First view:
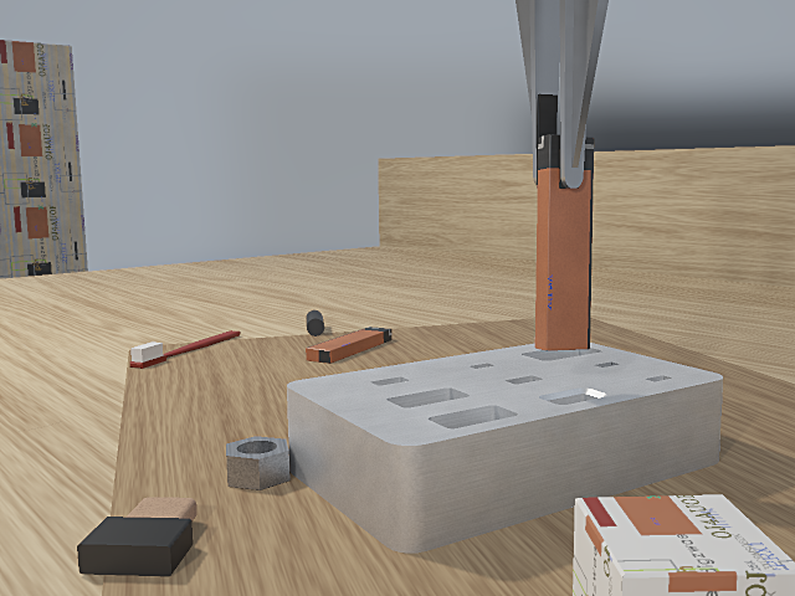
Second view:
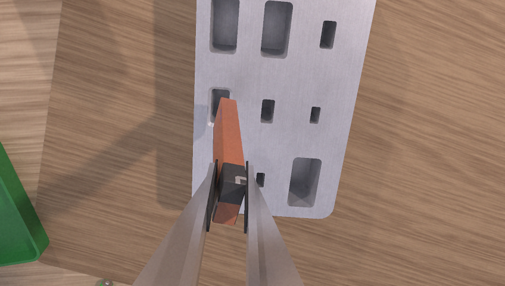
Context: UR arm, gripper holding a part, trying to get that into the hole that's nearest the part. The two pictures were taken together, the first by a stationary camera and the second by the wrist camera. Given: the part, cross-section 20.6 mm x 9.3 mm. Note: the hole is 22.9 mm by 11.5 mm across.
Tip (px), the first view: (562, 348)
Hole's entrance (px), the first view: (573, 396)
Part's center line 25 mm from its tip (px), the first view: (563, 286)
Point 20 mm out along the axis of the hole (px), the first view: (574, 347)
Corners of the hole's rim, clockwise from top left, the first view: (541, 397), (584, 388), (604, 394), (561, 403)
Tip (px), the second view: (224, 114)
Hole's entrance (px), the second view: (219, 107)
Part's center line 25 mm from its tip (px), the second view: (225, 134)
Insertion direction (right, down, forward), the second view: [-0.01, -0.40, 0.92]
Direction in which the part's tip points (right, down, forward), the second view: [-0.09, -0.47, 0.88]
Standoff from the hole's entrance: 18.9 mm
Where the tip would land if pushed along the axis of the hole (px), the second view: (226, 104)
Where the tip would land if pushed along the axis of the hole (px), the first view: (561, 394)
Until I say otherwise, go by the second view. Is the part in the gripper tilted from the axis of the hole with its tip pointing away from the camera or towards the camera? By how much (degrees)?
4° towards
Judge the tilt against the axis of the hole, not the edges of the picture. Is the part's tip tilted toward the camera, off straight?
Yes.
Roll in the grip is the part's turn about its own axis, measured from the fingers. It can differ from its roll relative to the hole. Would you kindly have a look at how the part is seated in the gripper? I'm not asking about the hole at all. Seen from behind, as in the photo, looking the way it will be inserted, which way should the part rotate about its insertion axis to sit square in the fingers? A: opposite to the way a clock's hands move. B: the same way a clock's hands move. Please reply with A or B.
A
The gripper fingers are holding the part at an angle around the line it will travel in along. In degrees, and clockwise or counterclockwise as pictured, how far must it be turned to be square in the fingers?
12 degrees, counterclockwise
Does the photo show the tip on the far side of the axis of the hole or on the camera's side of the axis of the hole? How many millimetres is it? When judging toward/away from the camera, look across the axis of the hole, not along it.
3.0 mm to the camera's side
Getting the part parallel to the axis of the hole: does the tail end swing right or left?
Left
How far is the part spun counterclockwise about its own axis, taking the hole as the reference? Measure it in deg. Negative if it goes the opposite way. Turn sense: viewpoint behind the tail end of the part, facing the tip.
-10
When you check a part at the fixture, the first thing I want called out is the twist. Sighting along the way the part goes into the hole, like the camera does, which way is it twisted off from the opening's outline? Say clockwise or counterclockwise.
clockwise
